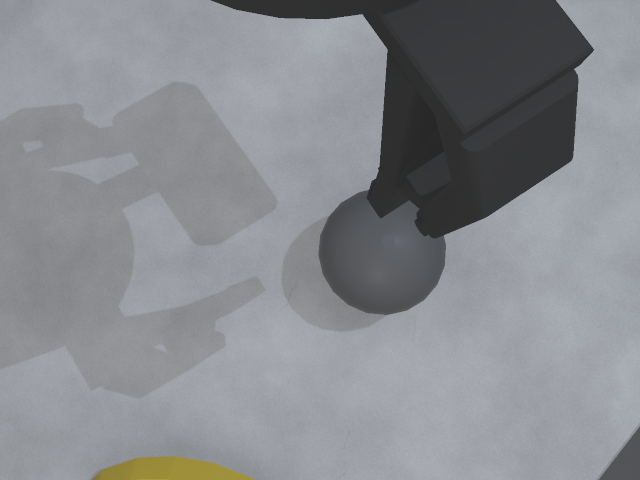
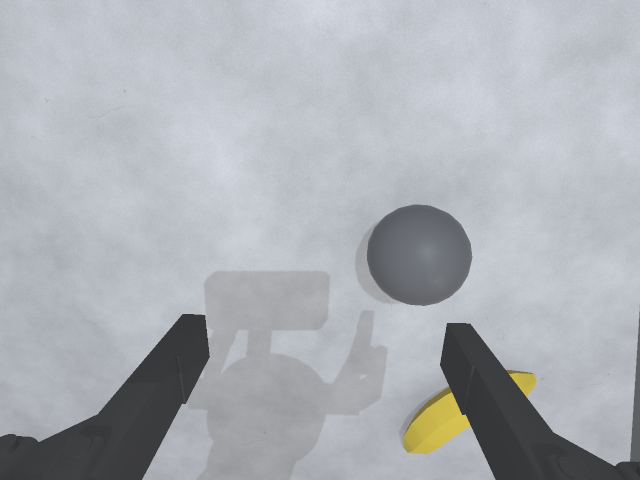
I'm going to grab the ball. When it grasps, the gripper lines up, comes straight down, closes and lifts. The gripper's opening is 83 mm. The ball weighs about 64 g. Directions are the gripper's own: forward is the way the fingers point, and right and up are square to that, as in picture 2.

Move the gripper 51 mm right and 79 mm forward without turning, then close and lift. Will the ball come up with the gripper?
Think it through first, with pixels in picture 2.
Open fingertips: (343, 256) and (490, 261)
Their height above the table: 37 mm
Way in: clear.
The fingers overlap it by 22 mm from their tips.
Width at the pads: 56 mm
Once gripped, the pads press on it about 10° from head-on.
Weight: about 64 g
Center of mass: (417, 254), 1 mm horizontally from the middle of where it's gripped
The pads can hold that.
Answer: Yes
